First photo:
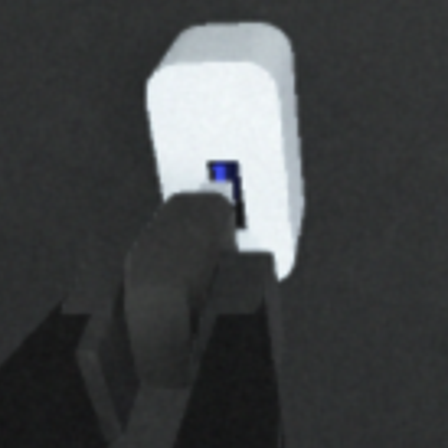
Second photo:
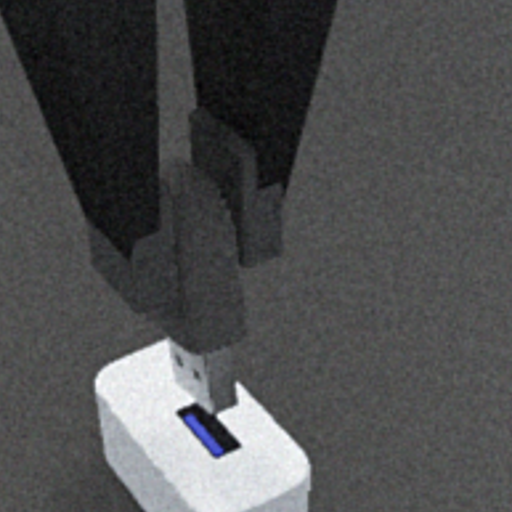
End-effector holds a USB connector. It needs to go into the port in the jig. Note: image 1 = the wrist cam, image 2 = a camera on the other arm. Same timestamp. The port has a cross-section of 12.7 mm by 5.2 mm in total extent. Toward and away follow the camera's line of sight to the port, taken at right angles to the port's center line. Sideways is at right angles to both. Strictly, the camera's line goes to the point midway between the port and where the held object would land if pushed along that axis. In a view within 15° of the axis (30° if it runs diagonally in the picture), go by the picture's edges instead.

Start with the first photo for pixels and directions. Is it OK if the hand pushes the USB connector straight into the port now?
No. Tilt the USB connector's rear end 4 degrees right and 11 degrees farther from the camera, pivoting on its tip. Then guide it straight in.
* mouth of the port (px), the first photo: x=227, y=196
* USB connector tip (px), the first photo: x=220, y=220
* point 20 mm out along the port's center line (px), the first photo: x=201, y=274
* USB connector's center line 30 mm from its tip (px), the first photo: x=171, y=315
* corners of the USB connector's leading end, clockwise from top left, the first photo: x=201, y=181, x=231, y=180, x=238, y=257, x=209, y=257
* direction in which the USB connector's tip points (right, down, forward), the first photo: [-0.04, -0.42, 0.91]
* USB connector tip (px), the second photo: x=206, y=394
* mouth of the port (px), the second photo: x=208, y=428
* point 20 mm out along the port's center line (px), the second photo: x=201, y=329
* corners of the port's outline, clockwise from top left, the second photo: x=172, y=411, x=201, y=398, x=244, y=446, x=215, y=460
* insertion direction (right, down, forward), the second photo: [0.11, 0.70, 0.70]
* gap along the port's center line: 7 mm
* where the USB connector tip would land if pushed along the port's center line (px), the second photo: x=208, y=427
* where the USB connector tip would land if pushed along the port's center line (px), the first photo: x=228, y=195
